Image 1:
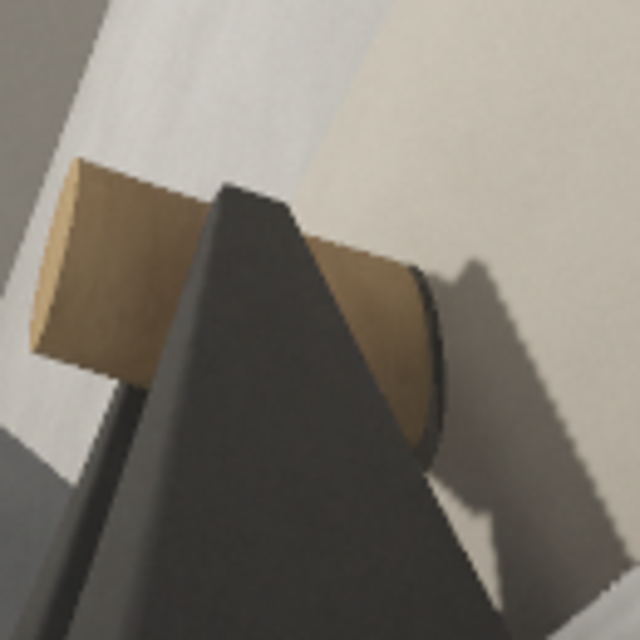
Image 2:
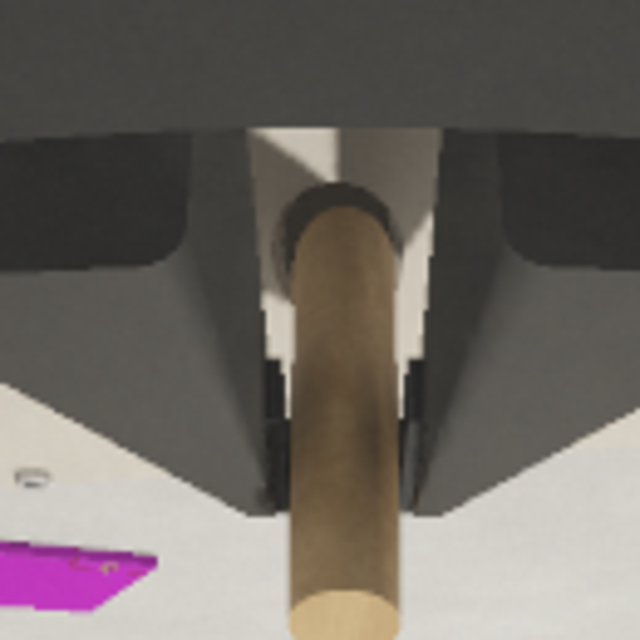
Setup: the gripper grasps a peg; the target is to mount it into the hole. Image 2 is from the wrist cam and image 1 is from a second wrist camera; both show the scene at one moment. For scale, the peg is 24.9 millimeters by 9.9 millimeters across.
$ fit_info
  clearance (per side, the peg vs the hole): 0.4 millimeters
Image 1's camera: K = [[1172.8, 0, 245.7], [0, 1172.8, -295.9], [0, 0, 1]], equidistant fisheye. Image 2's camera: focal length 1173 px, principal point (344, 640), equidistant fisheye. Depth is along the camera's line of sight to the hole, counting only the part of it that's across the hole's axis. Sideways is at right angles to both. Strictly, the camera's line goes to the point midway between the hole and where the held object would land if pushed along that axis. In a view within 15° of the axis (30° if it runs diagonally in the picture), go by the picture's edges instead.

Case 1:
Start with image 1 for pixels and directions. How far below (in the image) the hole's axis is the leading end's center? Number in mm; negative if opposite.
-1
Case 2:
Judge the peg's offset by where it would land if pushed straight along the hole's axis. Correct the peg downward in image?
Yes
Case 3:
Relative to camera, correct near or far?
Near
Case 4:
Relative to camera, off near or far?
Far
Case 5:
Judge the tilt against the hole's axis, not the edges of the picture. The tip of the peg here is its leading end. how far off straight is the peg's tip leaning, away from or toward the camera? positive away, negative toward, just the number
+3.0°
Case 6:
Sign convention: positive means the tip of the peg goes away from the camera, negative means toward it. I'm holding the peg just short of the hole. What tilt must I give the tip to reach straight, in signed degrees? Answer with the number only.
-3.0
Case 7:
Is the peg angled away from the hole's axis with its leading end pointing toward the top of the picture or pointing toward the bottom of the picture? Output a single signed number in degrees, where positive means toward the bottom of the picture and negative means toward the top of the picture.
1.4
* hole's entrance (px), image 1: (410, 365)
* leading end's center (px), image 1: (401, 351)
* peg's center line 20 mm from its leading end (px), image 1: (210, 299)
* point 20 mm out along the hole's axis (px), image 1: (212, 317)
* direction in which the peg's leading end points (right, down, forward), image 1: [0.91, 0.39, 0.12]
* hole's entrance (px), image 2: (338, 261)
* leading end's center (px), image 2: (344, 276)
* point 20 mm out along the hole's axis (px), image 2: (350, 453)
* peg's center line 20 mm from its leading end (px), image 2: (344, 465)
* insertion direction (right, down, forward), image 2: [-0.05, -0.98, 0.20]
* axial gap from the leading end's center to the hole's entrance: 1 mm
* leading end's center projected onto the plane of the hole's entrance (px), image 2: (344, 271)
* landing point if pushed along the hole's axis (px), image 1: (405, 352)
